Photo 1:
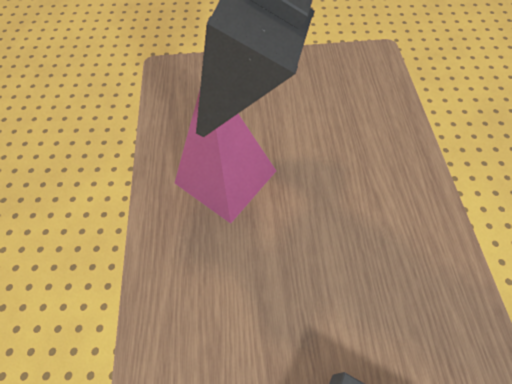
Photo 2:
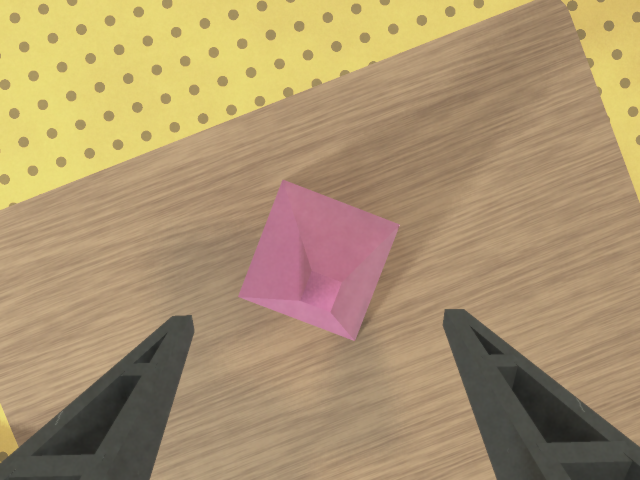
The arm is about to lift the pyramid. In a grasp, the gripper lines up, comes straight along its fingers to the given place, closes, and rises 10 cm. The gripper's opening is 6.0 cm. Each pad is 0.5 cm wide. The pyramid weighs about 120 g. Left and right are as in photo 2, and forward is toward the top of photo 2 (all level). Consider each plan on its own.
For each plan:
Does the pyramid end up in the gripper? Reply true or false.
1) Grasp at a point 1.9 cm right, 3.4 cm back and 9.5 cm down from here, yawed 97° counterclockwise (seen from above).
false
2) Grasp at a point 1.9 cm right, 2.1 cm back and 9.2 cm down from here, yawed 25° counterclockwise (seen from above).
false
